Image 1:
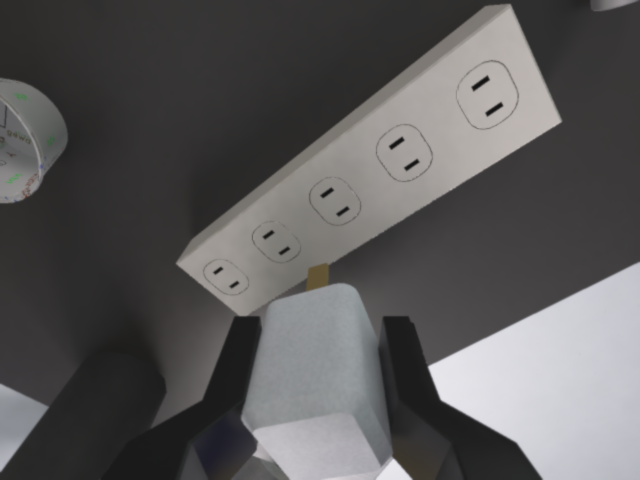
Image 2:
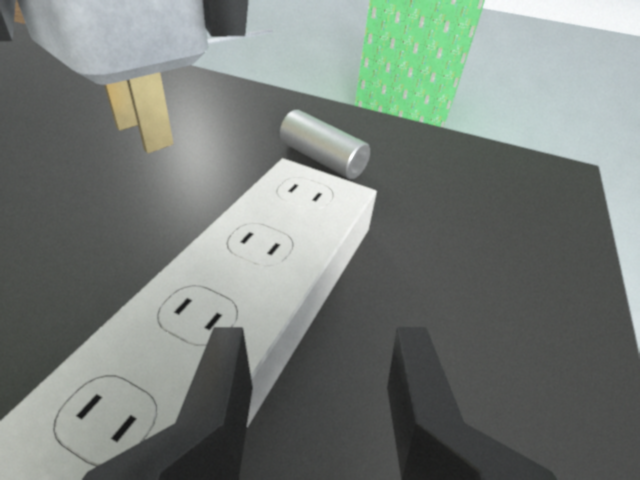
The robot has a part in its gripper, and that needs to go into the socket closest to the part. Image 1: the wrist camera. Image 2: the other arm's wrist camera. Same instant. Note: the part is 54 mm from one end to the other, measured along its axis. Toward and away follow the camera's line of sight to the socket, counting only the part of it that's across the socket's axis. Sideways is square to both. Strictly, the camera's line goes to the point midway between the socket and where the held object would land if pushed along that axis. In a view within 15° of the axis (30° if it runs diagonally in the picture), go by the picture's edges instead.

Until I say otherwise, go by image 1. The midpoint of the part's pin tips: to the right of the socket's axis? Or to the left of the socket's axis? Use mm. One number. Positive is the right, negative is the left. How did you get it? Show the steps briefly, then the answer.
Leading end at (325, 281), socket at (335, 202)
Gap along the axis ≈ 65.8 mm
Pushed straight in, it lands at (330, 195)
Its miss has a component of 5.0 px to the left
Scale that way ≈ 2.05 px/mm
Offset = 5.0 / 2.05 = 2.4 mm
=> -2.4
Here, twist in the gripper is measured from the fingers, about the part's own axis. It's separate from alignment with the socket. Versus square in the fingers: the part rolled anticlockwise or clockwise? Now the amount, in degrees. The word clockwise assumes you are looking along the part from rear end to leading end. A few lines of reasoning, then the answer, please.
Across its leading end, its midline runs from (316, 283) to (334, 278)
Square in the fingers, that would run from (315, 281) to (335, 281)
So it's rolled about 21° anticlockwise
=> 21 degrees anticlockwise
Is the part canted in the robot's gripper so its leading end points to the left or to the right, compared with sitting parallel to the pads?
Right
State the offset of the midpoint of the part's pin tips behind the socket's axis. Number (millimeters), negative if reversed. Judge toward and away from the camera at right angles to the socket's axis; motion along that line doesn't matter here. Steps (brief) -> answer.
Image 1: leading end at (325, 281), socket at (335, 202)
Image 2: leading end at (144, 137), socket at (198, 313)
Let g be the gap along the axis, d the offset away from image 1's camera, and s the offset to the right in image 1
s ≈ -2.4 mm
In image 1 it looks 25.8 mm out along the axis: 0.44 g + 0.9 d + 0.01 s = 25.8
In image 2 it looks 42.2 mm out along the axis: 0.6 g - 0.8 d + 0.02 s = 42.2
Solving: g = 65.8 mm, d = -3.5 mm
=> -3.5
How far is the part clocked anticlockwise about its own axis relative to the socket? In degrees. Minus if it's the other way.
-18
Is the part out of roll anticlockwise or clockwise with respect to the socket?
Clockwise
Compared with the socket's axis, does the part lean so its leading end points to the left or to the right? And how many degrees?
1 degree left
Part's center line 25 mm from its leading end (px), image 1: (323, 339)
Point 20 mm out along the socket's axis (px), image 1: (334, 222)
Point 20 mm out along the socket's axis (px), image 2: (189, 275)
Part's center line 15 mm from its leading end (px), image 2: (128, 71)
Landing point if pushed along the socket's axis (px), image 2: (188, 307)
